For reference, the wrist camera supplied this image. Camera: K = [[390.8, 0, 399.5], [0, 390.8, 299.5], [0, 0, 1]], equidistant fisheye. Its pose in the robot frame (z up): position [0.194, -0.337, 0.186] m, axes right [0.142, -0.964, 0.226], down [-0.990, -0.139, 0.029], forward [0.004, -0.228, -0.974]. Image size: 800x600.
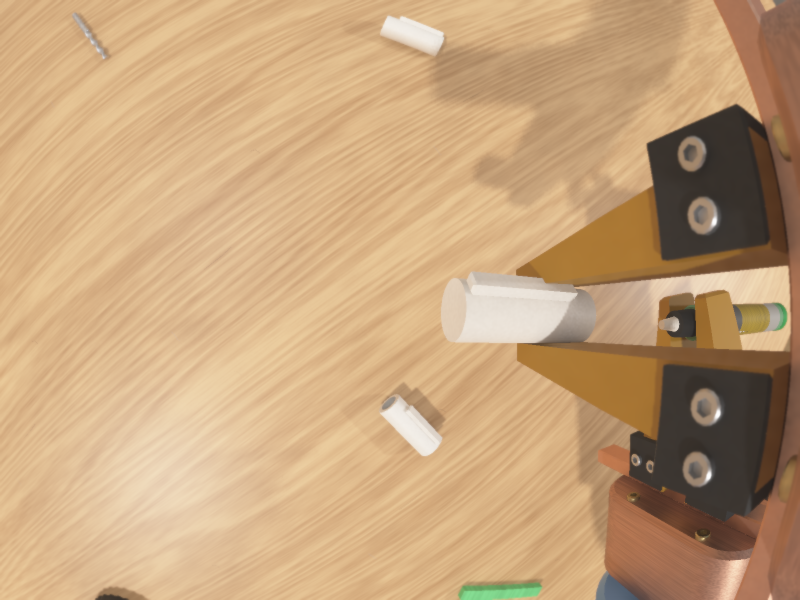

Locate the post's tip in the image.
(661, 324)
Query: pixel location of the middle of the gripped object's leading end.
(578, 316)
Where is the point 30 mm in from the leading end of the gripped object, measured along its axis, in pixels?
(467, 310)
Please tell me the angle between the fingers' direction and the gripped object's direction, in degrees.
90°
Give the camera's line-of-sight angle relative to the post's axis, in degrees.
43°
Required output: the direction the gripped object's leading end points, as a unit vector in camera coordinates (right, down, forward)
[0.96, 0.05, 0.26]
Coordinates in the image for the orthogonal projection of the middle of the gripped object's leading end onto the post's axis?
(579, 329)
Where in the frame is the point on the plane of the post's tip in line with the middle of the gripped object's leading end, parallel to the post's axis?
(661, 313)
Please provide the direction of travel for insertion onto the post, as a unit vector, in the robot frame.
[0.15, -0.99, 0.07]
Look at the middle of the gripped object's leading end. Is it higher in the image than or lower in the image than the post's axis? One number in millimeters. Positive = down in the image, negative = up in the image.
-3.1
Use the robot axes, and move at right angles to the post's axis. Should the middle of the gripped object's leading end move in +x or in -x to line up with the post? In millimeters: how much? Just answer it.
-x, 3.1 mm
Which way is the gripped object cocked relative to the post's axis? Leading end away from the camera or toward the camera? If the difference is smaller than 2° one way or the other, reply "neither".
away
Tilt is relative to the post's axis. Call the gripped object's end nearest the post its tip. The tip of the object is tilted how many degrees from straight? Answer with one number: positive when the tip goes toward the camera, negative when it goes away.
-7°
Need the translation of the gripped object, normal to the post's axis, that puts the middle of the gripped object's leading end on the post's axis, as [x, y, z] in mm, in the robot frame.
[-3.1, -0.4, 0.3]
